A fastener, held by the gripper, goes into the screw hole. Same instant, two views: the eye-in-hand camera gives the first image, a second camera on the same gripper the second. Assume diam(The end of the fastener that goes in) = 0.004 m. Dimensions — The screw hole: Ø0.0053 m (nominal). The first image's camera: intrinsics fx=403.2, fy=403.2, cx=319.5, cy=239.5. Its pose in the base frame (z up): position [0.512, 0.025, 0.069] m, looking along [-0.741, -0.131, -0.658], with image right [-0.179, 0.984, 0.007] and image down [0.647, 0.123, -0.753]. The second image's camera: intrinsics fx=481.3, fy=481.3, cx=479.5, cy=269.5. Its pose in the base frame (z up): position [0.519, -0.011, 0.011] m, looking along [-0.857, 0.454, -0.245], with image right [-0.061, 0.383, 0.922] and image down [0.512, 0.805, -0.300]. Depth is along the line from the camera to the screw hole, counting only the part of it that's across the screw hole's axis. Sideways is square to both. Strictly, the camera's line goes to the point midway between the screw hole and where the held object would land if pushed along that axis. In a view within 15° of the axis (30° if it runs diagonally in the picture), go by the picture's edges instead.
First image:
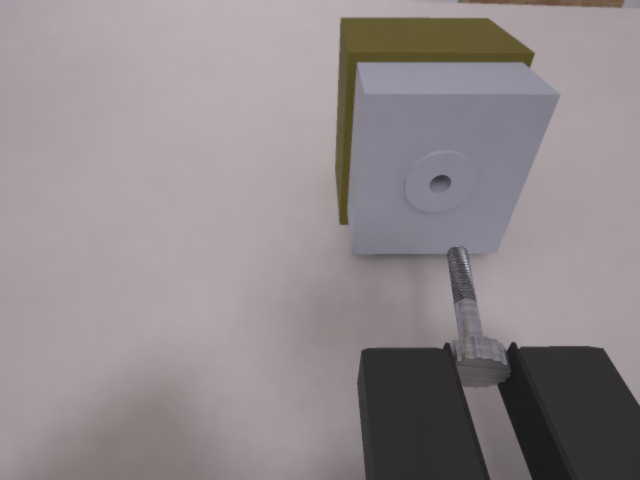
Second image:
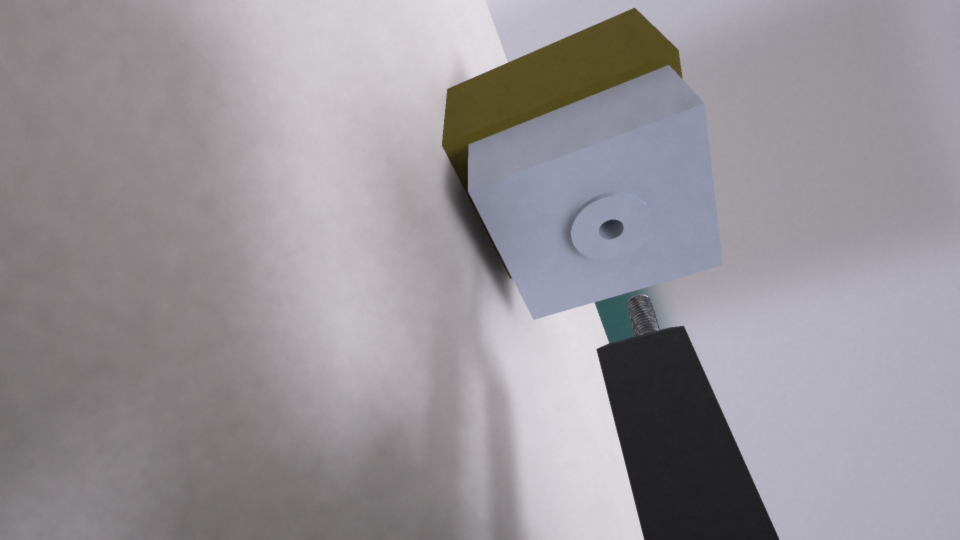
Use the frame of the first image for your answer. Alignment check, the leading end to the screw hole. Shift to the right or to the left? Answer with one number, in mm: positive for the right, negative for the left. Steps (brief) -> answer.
Leading end at [456, 251], screw hole at [440, 184]
Gap along the axis ≈ 24.2 mm
Pushed straight in, it lands at [429, 184]
Its miss has a component of 9.6 px to the left
Scale that way ≈ 4.31 px/mm
Offset = 9.6 / 4.31 = 2.2 mm
=> 2.2

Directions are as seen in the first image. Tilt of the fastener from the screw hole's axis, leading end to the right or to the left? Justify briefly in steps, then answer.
Leading end at [456, 251]
20 mm back along its center line: [471, 340]
If it were straight, that would be at [490, 336]
The difference has a component of 18.9 px to the left
At about 6.44 px/mm, that's 18.9 / 6.44 = 2.9 mm
Its back end leans asin(2.9 / 20) = 8° that way, so its leading end points to the right
=> Right

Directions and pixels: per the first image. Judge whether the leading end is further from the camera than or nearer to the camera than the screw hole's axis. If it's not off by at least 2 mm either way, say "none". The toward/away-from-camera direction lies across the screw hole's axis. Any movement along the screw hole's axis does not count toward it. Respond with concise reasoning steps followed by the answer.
The first image: leading end at [456, 251], screw hole at [440, 184]
The second image: leading end at [639, 302], screw hole at [611, 229]
Let g be the gap along the axis, d the offset away from the first image's camera, and s the offset to the right in the first image
s ≈ -2.2 mm
In the first image it looks 13.6 mm out along the axis: 0.6 g + 0.8 d + 0.01 s = 13.6
In the second image it looks 0.2 mm across the axis (right is positive): -0.9 d + 0.44 s = 0.2
Solving: g = 24.4 mm, d = -1.3 mm
=> none
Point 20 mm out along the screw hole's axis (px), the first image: [463, 237]
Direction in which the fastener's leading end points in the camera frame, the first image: [0.12, -0.70, 0.70]
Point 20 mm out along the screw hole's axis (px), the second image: [635, 295]
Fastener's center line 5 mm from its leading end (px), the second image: [644, 322]
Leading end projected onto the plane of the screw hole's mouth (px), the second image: [608, 220]

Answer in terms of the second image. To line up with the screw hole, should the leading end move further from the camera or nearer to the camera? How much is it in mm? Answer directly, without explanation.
Further, 2.6 mm

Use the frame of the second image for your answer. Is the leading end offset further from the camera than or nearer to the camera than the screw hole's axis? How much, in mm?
Nearer, 2.6 mm
